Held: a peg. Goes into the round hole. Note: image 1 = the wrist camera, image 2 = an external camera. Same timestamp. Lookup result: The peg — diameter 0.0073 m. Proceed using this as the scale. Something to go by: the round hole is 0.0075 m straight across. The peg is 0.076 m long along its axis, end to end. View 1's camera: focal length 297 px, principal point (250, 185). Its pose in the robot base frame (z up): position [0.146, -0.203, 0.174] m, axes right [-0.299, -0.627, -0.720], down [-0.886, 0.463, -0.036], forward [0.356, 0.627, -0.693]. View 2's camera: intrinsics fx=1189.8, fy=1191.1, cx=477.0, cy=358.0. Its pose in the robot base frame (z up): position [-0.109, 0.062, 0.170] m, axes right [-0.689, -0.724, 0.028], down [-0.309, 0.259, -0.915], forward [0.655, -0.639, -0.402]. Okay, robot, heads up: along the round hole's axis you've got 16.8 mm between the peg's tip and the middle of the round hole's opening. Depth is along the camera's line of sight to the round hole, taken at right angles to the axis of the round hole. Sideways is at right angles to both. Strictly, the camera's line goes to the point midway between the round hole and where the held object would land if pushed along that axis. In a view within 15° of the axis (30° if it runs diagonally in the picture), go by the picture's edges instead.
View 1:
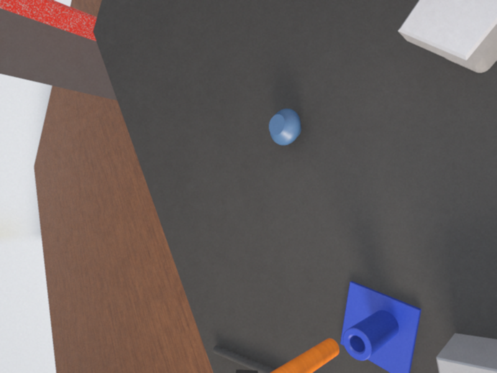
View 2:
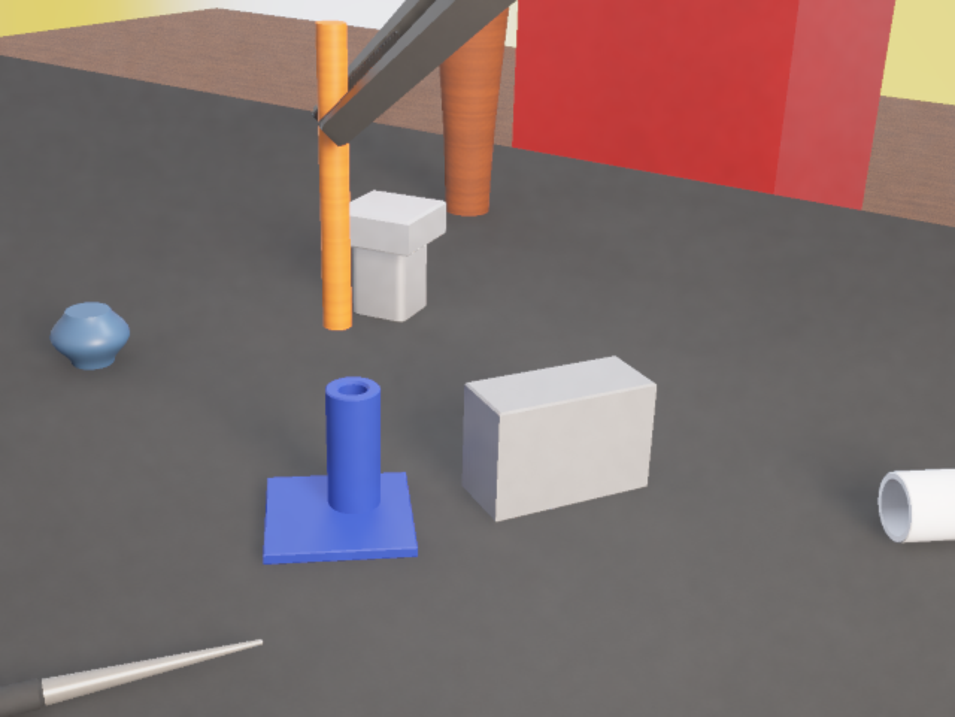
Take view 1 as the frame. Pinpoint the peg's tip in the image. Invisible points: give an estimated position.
(331, 347)

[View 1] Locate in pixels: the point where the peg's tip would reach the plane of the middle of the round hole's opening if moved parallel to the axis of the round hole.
(350, 335)

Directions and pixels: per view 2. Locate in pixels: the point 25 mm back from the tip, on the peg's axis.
(335, 231)

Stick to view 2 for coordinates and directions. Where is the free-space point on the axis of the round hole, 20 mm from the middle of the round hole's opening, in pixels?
(351, 316)

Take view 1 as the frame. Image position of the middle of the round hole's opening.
(356, 344)

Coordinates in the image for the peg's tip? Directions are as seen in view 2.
(337, 324)

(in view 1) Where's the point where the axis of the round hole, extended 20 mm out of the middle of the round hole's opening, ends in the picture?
(334, 359)

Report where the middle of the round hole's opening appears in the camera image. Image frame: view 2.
(352, 387)

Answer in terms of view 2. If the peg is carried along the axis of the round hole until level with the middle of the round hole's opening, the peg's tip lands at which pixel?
(338, 384)

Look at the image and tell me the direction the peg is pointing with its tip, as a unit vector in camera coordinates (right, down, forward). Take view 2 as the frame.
[-0.03, 0.92, 0.40]

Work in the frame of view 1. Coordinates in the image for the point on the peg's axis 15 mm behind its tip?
(312, 359)

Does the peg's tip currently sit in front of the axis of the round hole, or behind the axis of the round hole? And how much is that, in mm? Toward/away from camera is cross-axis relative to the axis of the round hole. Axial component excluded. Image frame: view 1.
0 mm

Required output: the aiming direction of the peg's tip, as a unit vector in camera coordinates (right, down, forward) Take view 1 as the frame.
[0.72, 0.04, 0.69]

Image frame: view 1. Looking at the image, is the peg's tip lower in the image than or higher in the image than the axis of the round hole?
higher

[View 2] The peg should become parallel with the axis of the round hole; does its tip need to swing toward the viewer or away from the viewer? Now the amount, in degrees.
0.0 deg

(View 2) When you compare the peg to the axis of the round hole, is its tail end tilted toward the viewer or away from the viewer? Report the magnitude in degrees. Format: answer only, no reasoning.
0.0 deg
